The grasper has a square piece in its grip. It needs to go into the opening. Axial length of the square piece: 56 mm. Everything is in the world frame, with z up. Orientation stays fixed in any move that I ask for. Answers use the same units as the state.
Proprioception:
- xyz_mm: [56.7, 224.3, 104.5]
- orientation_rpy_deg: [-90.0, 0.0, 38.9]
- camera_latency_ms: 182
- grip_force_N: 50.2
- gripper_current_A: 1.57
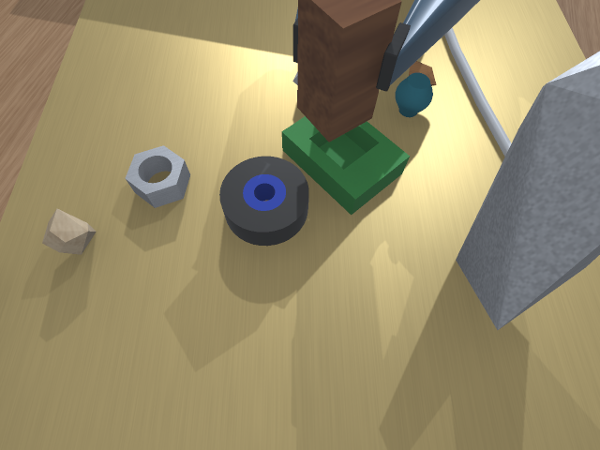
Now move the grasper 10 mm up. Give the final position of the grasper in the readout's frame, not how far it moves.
[56.7, 224.3, 114.5]
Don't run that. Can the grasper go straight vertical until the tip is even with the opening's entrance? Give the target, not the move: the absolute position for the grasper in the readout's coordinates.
[56.7, 224.3, 85.7]
